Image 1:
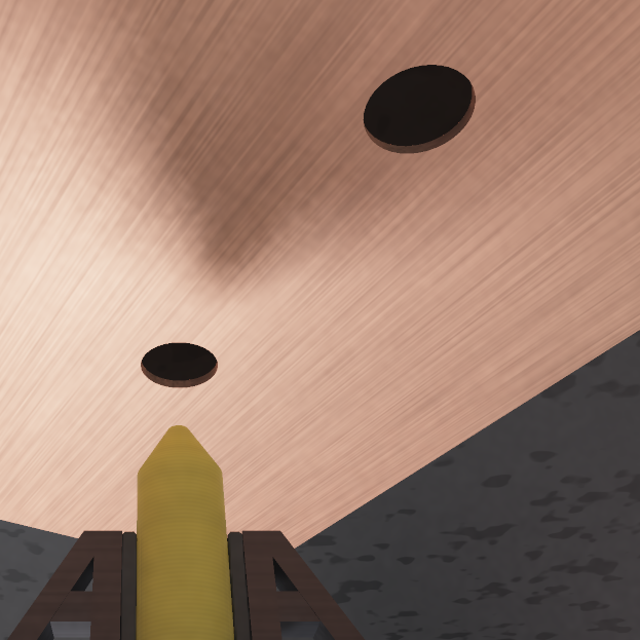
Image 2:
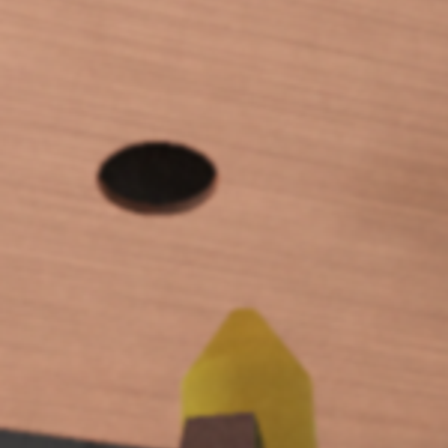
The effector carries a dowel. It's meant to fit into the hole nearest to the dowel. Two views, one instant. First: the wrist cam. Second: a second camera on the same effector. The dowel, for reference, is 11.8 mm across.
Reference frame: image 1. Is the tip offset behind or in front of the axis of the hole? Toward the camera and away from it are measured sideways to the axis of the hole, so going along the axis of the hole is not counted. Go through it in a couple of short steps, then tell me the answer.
Image 1: tip at (178, 430), hole at (179, 366)
Image 2: tip at (244, 315), hole at (157, 180)
Let g be the gap along the axis, d the offset away from image 1's camera, and s the offset to the right in image 1
s ≈ -0.2 mm
In image 1 it looks 9.2 mm out along the axis: 0.81 g + 0.58 d = 9.2
In image 2 it looks 8.2 mm across the axis (right is positive): -0.97 d + 0.22 s = 8.2
Solving: g = 17.4 mm, d = -8.5 mm
Final answer: In front

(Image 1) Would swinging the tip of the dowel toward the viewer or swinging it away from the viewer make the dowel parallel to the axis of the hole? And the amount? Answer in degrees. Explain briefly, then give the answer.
If it were straight, the dowel would be seen about 59° from end-on
It's seen about 60° from end-on
Its rear end leans 60 - 59 = 1° away from the viewer, so its tip points toward the viewer
Final answer: Away, 1°

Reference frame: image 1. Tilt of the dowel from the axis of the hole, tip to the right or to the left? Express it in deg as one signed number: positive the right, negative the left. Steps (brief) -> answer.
Tip at (178, 430)
20 mm back along its center line: (182, 570)
If it were straight, that would be at (178, 569)
The difference has a component of 4.0 px to the right
At about 7.89 px/mm, that's 4.0 / 7.89 = 0.5 mm
Its rear end leans asin(0.5 / 20) = 1° that way, so its tip points to the left
Final answer: -1
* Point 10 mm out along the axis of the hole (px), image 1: (179, 417)
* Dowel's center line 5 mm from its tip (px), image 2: (246, 364)
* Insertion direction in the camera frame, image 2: [-0.01, -0.71, 0.71]
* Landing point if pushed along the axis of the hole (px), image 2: (237, 168)
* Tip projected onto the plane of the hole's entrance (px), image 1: (178, 334)
